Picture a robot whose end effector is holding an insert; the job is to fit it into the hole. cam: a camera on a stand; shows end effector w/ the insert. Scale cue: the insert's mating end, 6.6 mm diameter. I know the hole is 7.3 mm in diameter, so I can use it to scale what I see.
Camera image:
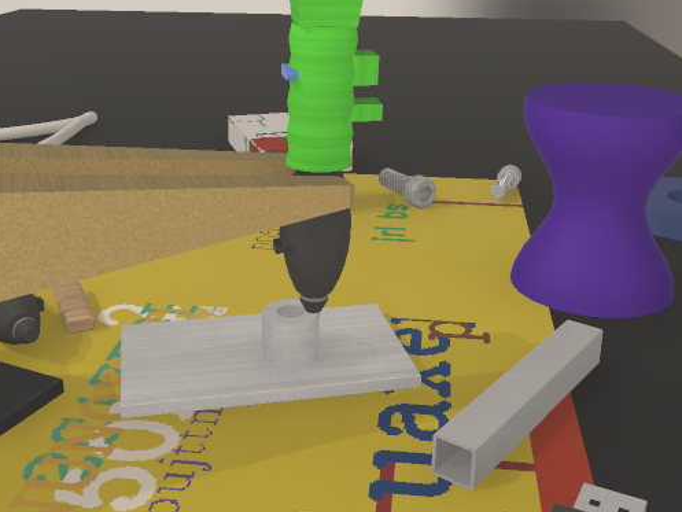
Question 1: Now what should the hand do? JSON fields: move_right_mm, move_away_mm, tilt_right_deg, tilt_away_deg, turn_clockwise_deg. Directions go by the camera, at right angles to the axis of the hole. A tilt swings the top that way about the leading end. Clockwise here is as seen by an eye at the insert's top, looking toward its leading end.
{"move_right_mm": -5.6, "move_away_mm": 15.4, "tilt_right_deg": -2, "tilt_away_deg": 2, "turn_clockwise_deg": 0}
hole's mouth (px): (290, 311)
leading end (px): (313, 309)
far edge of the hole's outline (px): (290, 305)
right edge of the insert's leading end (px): (321, 309)
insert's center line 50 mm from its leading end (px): (321, 103)
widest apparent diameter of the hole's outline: 28 px
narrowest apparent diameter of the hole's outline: 12 px
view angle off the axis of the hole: 64°
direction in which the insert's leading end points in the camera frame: [-0.04, 0.93, 0.36]
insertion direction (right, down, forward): [-0.01, 0.95, 0.32]
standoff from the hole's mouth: 8 mm
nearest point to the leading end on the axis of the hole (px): (290, 283)
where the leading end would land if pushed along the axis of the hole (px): (313, 339)
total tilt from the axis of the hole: 3°
